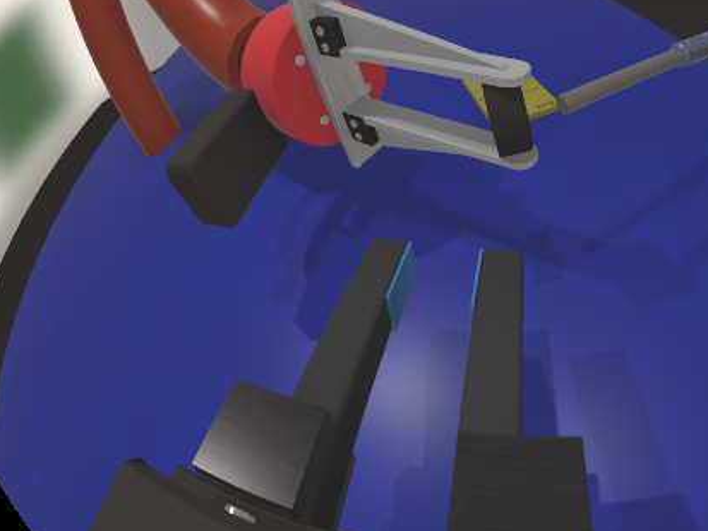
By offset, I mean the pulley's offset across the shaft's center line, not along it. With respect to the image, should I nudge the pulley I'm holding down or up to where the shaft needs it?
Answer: down
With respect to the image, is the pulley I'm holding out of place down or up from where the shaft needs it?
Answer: up
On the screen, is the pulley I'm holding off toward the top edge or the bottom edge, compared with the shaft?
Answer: top
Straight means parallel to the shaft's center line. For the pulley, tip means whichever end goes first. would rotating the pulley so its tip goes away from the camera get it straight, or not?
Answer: yes
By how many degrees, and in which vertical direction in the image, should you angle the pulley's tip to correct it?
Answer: 10° up
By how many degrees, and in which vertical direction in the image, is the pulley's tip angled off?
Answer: 10° down
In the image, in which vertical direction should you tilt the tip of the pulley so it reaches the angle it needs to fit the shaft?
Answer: Up
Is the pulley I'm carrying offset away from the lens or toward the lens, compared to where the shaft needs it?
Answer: It's offset away from the lens.
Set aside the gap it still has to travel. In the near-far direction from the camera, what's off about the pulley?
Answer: It's too far from the camera.
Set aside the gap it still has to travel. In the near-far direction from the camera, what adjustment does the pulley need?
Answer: Move it nearer the camera.
